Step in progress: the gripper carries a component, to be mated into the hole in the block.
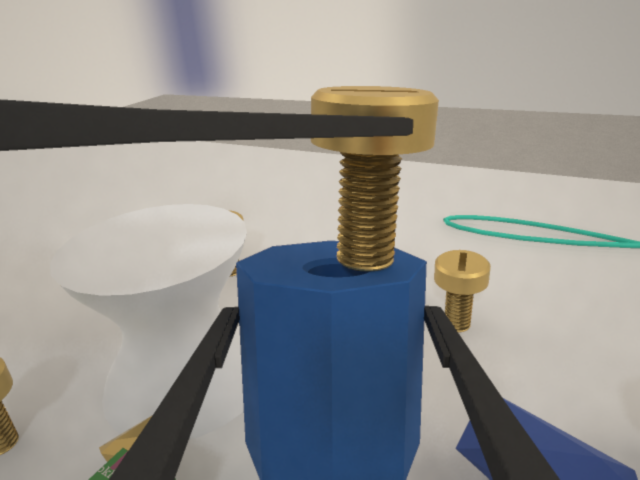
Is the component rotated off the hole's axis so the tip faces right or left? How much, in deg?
left, 2 degrees

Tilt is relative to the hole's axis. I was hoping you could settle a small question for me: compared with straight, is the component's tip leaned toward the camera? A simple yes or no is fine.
No

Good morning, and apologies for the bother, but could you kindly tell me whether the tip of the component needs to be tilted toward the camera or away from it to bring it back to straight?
Toward

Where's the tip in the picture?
[365, 260]

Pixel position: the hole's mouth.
[338, 266]

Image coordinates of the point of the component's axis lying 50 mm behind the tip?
[373, 109]

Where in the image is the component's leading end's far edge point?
[364, 249]

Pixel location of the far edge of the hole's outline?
[338, 259]

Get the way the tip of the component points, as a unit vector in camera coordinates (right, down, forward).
[-0.02, 0.93, 0.38]

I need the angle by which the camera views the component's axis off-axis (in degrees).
66 degrees

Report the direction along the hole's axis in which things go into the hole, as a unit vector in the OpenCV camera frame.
[0.01, 0.98, 0.22]

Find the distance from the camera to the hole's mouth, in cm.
16.8 cm

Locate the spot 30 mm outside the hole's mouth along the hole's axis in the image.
[337, 179]

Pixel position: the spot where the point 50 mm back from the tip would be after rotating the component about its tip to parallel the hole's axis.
[366, 108]

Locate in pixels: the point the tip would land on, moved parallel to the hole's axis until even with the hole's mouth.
[365, 266]

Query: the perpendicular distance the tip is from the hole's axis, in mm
9.3 mm
